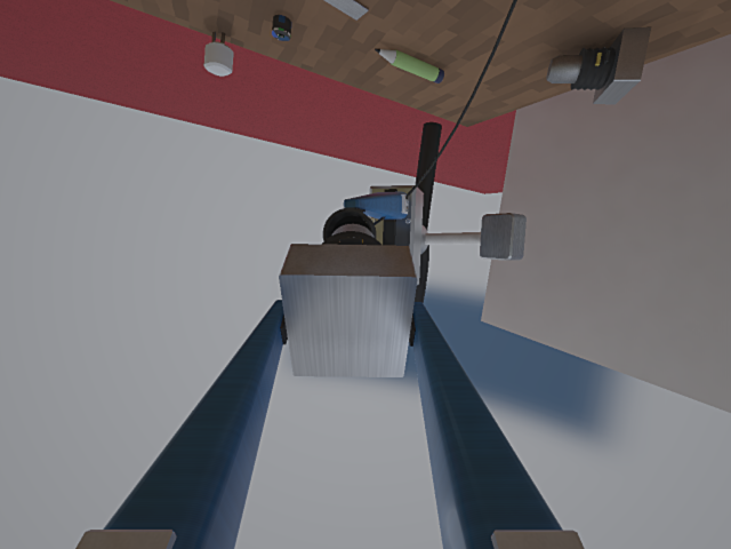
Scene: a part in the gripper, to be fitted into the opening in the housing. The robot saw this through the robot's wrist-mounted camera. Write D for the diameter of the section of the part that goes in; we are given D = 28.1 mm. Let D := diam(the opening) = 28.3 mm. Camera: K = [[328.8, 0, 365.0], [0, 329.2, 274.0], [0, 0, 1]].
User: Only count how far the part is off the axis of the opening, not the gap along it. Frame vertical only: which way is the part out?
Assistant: Toward the bottom
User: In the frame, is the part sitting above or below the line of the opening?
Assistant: Below
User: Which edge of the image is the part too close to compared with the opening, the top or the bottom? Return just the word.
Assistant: bottom
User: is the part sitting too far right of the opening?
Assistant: yes
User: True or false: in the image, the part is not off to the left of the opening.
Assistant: True
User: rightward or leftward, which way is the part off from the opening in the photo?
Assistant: rightward
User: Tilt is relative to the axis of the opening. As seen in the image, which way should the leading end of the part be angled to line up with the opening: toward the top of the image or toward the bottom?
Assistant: bottom
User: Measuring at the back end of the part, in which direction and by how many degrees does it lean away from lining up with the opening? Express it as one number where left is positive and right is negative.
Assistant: -2°
